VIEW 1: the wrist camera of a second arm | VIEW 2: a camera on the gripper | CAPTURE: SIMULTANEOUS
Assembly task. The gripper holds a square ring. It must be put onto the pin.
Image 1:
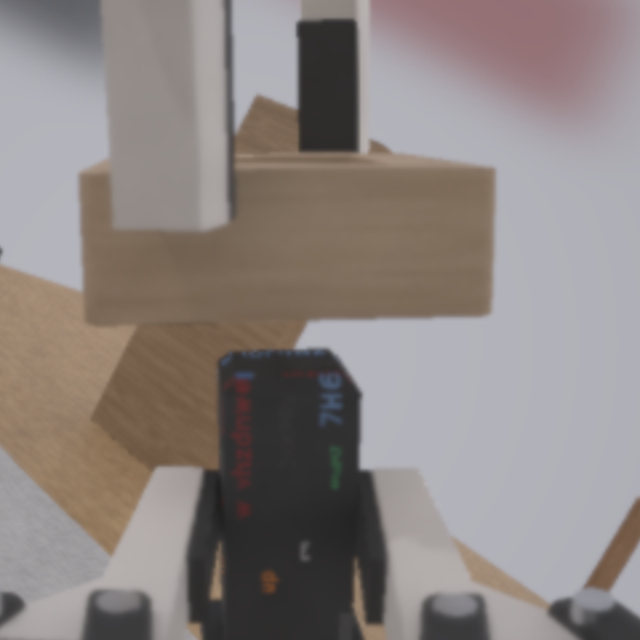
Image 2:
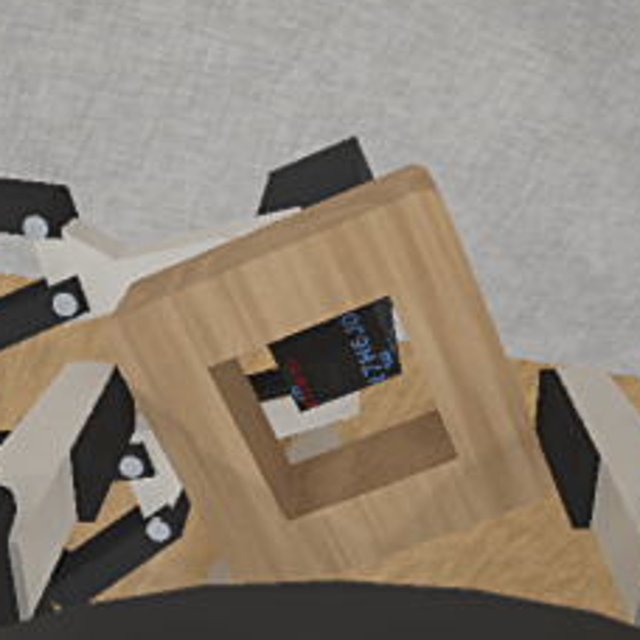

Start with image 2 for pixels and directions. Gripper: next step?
It's lined up and straight, so guide it straight on.

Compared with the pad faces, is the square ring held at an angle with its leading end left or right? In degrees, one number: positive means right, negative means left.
-0.5

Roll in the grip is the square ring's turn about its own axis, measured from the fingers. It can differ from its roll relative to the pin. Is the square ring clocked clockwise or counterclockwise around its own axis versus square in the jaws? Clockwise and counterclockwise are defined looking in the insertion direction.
counterclockwise
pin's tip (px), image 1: (285, 362)
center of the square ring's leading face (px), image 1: (274, 285)
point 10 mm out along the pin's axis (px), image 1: (285, 292)
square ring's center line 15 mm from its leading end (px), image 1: (273, 178)
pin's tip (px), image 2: (328, 351)
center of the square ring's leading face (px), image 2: (334, 365)
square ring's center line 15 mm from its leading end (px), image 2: (335, 407)
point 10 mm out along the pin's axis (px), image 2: (328, 375)
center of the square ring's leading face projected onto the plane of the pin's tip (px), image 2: (334, 340)
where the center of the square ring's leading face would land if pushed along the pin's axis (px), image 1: (274, 359)
